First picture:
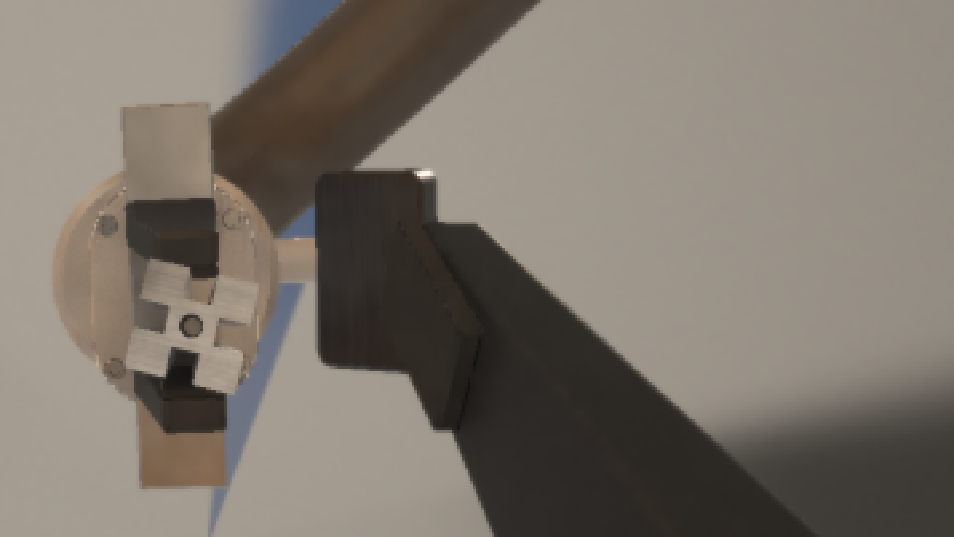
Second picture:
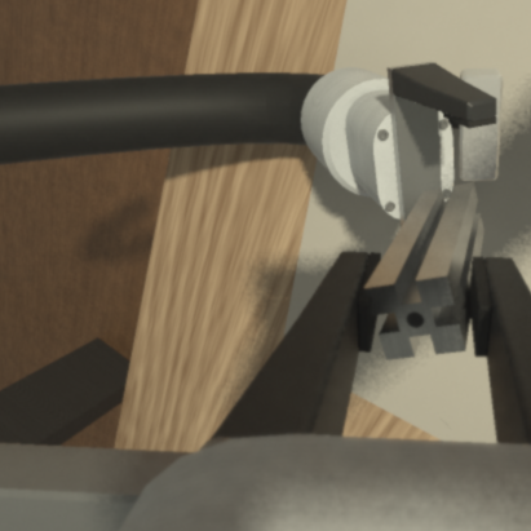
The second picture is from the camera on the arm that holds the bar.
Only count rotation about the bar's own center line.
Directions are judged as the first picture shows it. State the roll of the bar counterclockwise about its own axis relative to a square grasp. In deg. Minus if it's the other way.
-16
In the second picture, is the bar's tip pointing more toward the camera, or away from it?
Away
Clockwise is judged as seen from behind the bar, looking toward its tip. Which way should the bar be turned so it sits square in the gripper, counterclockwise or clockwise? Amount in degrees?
Clockwise, 16 degrees
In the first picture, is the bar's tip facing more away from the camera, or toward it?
Toward
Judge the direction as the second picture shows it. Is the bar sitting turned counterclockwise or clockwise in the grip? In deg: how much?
Counterclockwise, 16 degrees
